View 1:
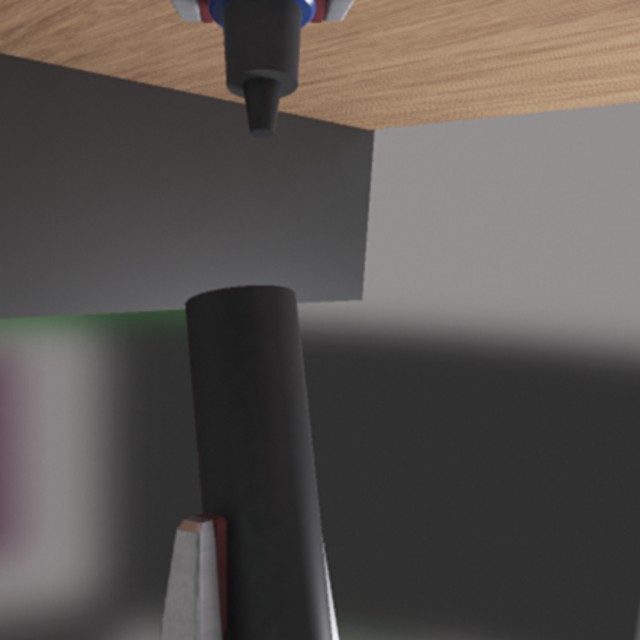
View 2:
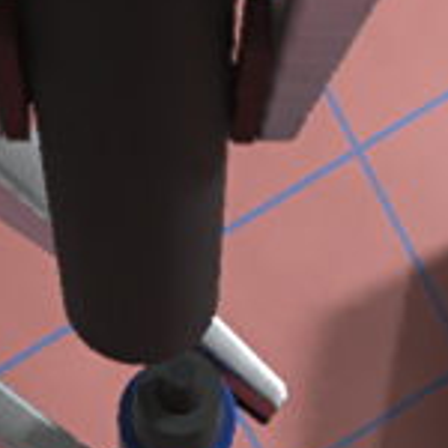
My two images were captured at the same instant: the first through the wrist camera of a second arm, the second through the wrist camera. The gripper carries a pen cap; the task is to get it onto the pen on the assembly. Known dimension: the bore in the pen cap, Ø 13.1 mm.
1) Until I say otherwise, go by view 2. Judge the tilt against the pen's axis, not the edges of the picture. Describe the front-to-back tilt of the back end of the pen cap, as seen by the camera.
Leaning away from the camera
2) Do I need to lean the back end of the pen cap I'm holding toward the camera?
Yes.
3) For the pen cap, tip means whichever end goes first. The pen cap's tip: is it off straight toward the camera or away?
Toward, by 8°.
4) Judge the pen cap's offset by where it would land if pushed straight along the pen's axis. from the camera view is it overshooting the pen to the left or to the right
to the left
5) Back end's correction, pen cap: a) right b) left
a
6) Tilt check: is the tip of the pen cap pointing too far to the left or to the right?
right
